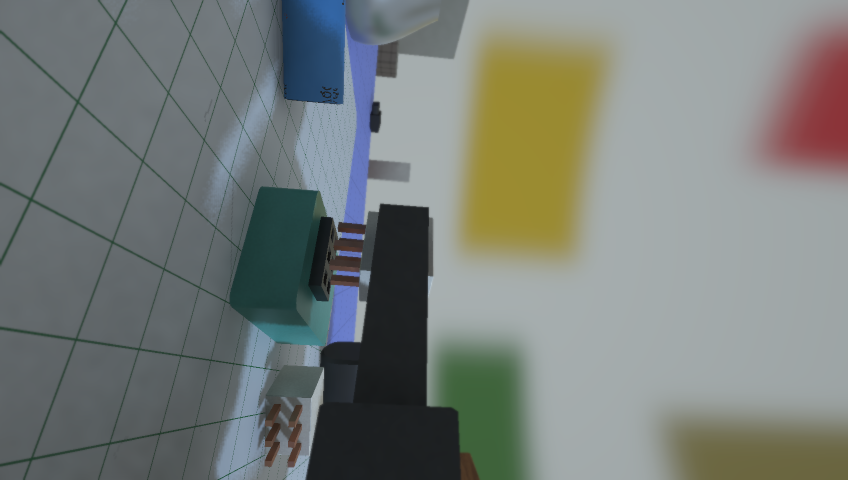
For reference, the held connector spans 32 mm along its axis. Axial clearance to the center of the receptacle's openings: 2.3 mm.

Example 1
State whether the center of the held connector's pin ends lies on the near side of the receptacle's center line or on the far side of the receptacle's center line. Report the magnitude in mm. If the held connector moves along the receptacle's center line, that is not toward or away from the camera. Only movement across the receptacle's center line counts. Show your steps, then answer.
Leading end at (334, 252), receptacle at (330, 260)
Gap along the axis ≈ 2.3 mm
Pushed straight in, it lands at (327, 252)
Its miss has a component of 3.5 px to the near side
Scale that way ≈ 0.54 px/mm
Offset = 3.5 / 0.54 = 6.5 mm
=> 6.5 mm to the near side
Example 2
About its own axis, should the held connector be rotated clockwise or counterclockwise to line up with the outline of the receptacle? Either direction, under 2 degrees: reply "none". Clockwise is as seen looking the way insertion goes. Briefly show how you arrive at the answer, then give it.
Across its leading end, its midline runs from (330, 275) to (339, 232)
Matched to the receptacle, that would run from (330, 278) to (338, 228)
So it's rolled about 15° clockwise
=> counterclockwise
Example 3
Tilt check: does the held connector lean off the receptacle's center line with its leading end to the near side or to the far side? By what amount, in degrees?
2 degrees to the near side
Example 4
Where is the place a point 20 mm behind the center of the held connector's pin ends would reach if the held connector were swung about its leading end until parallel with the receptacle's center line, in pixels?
(395, 256)
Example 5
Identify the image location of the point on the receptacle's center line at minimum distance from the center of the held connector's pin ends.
(337, 260)
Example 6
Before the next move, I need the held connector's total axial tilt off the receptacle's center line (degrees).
2
